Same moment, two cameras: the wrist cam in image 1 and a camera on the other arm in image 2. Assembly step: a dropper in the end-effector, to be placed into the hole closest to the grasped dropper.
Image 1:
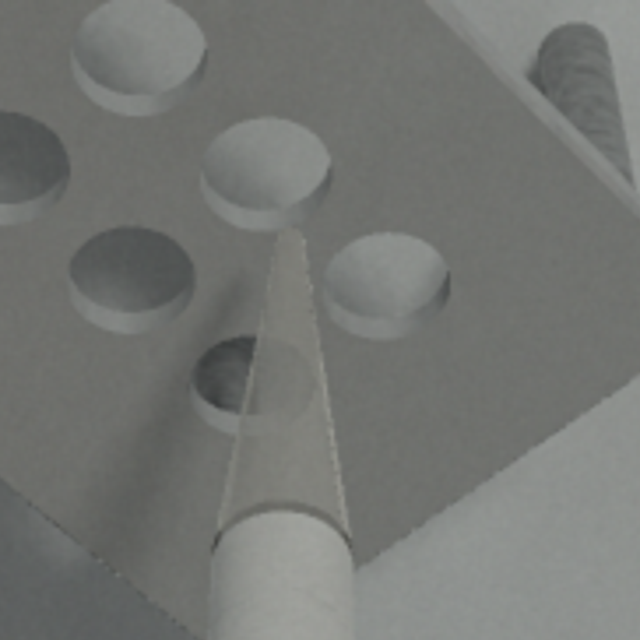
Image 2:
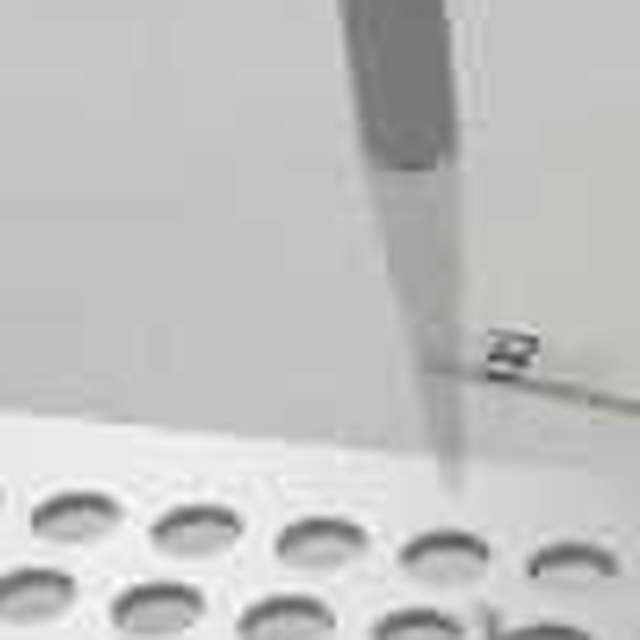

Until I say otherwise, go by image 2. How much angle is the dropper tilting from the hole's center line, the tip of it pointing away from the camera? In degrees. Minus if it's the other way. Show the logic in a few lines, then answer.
If it were straight, the dropper would be seen about 55° from end-on
It's seen about 54° from end-on
Its back end leans 55 - 54 = 1° toward the camera, so its tip points away from the camera
Answer: +1
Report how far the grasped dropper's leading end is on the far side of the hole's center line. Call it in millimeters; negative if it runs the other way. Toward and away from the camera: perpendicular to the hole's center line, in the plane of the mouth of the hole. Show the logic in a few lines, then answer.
Image 2: tip at [452, 486], hole at [445, 557]
Image 1: tip at [290, 238], hole at [265, 175]
Let g be the gap along the axis, d the offset away from image 2's camera, and s the offset to the right in image 2
s ≈ 1.0 mm
In image 2 it looks 6.0 mm out along the axis: 0.8 g + 0.6 d = 6.0
In image 1 it looks 3.8 mm out along the axis: 0.55 g - 0.67 d + 0.49 s = 3.8
Solving: g = 6.9 mm, d = 0.8 mm
Answer: +0.8
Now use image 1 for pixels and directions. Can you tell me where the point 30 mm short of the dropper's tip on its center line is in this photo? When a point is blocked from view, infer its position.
[282, 551]
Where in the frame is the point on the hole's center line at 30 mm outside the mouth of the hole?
[280, 480]
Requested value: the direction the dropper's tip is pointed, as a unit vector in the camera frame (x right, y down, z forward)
[0.05, -0.69, 0.72]
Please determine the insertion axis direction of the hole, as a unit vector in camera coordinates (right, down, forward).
[0.01, -0.71, 0.71]
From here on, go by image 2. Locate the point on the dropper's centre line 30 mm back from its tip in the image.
[411, 156]
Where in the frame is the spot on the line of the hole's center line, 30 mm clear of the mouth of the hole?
[423, 244]
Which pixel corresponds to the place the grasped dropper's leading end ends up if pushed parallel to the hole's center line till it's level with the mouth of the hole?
[456, 551]
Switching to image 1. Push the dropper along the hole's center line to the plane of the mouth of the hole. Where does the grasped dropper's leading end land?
[286, 173]
